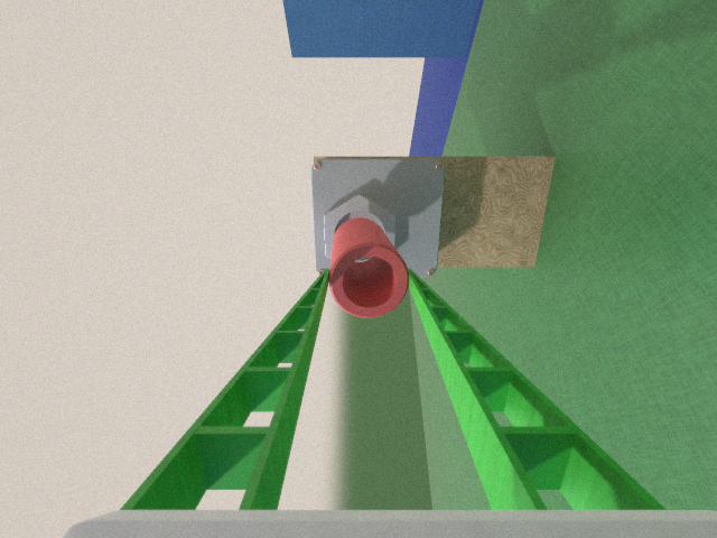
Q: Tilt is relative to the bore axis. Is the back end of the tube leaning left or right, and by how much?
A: Right, 4°
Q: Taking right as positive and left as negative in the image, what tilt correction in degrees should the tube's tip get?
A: 4°
